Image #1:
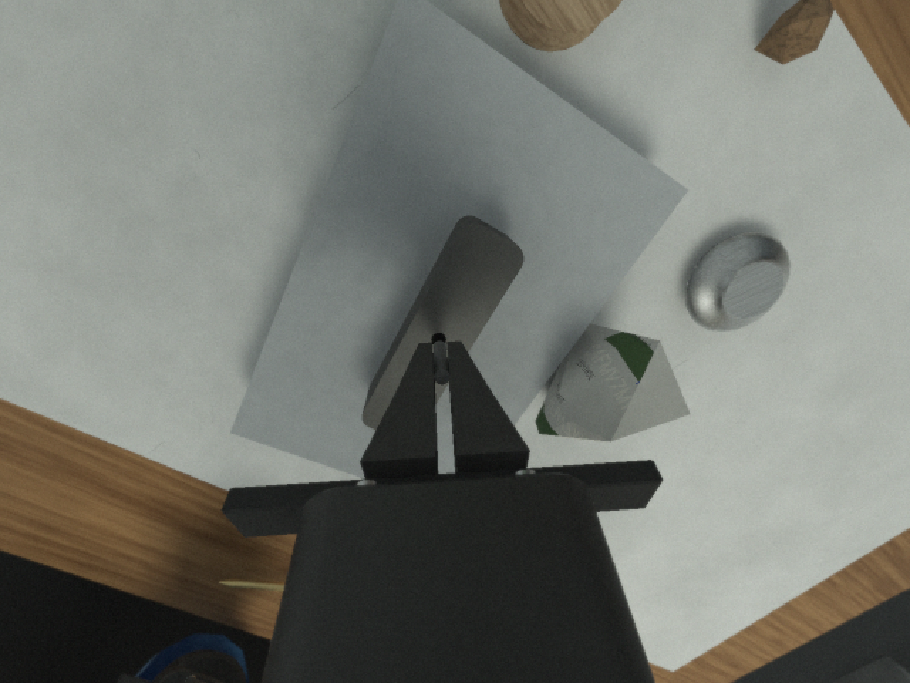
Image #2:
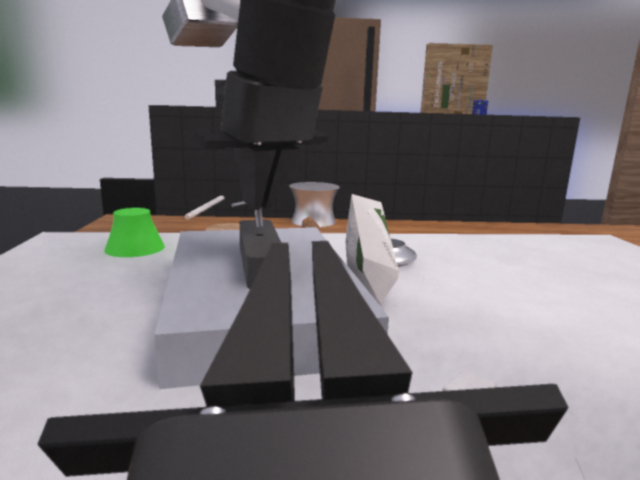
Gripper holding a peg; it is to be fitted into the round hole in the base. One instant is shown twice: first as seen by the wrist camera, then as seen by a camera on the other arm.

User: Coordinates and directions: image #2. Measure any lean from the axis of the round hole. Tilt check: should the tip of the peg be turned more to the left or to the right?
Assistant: left
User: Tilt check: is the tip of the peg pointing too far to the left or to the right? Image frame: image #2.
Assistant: right
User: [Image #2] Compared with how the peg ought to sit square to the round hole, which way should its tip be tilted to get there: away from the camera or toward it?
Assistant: Away from the camera
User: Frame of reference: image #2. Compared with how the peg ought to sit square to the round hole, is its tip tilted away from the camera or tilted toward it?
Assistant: Toward it
